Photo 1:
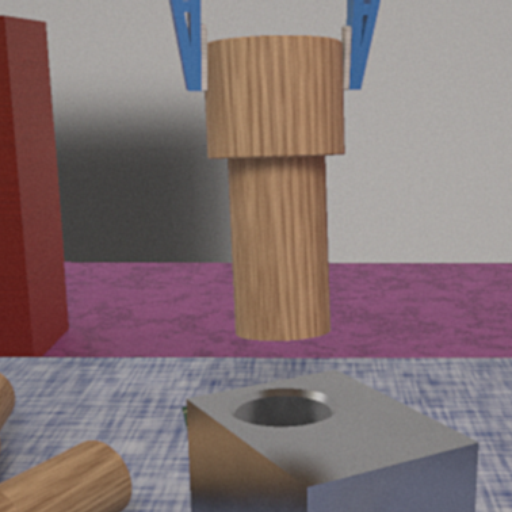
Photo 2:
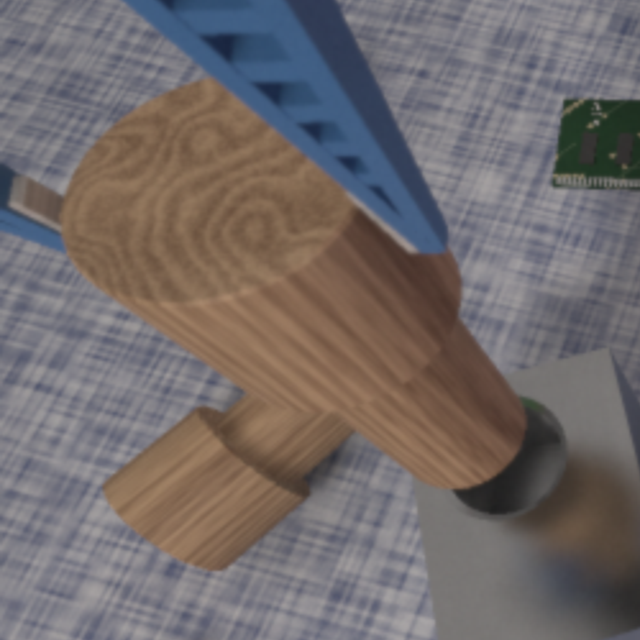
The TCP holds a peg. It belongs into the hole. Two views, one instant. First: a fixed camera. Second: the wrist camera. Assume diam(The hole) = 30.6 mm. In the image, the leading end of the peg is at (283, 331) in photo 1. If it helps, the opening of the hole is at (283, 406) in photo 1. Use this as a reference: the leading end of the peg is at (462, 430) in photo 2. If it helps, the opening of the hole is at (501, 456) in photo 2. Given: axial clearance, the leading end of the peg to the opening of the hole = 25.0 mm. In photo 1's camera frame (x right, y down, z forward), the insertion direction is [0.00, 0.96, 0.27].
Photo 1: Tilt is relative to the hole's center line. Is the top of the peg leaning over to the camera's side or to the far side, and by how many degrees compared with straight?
To the far side, 6 degrees.
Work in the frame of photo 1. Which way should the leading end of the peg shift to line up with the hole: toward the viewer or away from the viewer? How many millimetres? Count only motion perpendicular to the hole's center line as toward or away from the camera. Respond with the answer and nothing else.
away, 1.0 mm
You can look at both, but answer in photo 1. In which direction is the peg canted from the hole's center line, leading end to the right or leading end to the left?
right
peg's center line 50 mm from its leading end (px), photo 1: (277, 166)
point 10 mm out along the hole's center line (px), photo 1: (282, 376)
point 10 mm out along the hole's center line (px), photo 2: (487, 445)
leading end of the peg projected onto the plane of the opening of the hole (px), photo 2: (500, 459)
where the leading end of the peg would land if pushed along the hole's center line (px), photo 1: (283, 407)
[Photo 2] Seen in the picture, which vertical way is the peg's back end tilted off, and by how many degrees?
Up, 6°
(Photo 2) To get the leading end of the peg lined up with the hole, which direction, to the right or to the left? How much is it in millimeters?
0.0 mm
